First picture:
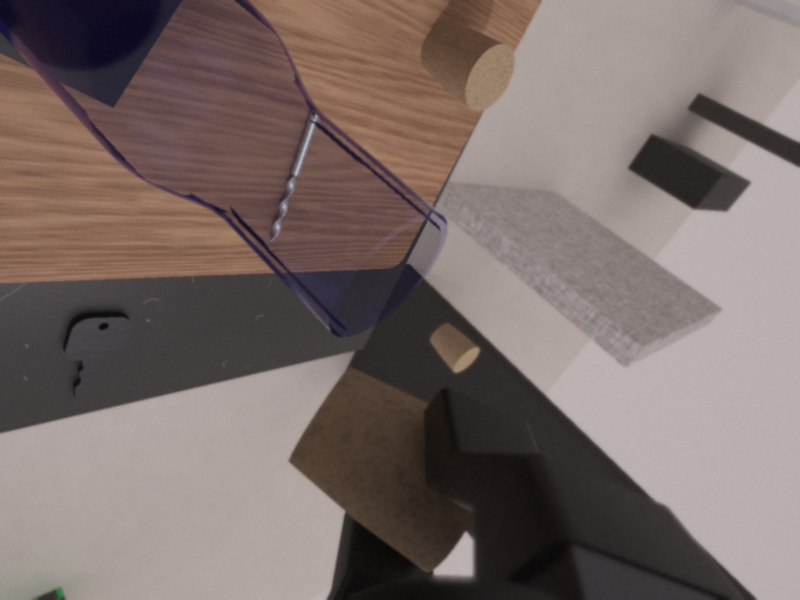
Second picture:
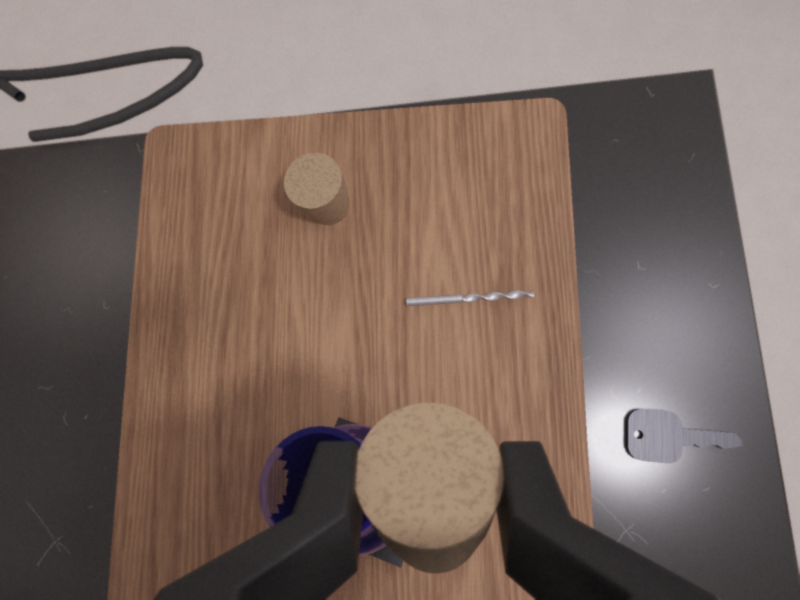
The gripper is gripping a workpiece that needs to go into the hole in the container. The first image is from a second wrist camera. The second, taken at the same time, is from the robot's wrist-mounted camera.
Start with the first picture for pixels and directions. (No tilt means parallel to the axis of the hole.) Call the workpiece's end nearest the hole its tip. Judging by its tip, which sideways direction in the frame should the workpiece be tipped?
Right

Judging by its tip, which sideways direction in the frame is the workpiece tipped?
Left

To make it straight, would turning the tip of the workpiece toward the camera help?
No

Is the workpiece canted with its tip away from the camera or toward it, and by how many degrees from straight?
Tip toward the camera, 14°

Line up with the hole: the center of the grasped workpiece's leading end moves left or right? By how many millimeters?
28.2 mm right

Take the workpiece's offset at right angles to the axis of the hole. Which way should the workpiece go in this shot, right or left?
It should go right.

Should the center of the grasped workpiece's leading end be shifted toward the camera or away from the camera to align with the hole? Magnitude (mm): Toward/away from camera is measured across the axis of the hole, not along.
12.3 mm toward
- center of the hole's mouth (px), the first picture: (391, 278)
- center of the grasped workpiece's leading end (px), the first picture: (320, 413)
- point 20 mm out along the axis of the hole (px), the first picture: (467, 350)
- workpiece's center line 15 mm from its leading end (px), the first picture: (383, 454)
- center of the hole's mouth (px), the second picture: (317, 486)
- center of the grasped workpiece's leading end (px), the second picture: (434, 522)
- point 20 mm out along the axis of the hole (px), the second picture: (299, 485)
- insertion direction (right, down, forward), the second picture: [0.06, 0.33, 0.94]
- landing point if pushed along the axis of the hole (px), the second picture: (433, 521)
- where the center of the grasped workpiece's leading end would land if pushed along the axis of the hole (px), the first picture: (302, 392)

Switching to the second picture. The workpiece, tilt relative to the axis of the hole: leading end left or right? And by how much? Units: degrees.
2° right

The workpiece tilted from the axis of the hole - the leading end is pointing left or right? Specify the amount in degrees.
2° right
